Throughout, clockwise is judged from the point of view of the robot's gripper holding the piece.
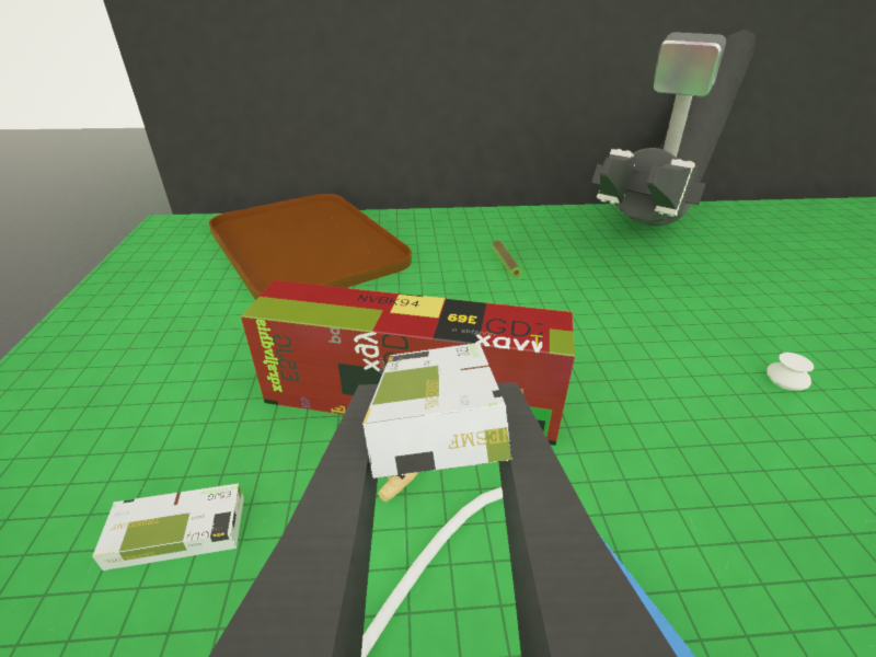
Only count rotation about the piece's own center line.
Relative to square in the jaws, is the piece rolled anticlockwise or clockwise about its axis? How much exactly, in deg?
anticlockwise, 7.4°
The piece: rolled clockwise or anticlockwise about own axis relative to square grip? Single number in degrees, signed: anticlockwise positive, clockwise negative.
7.4
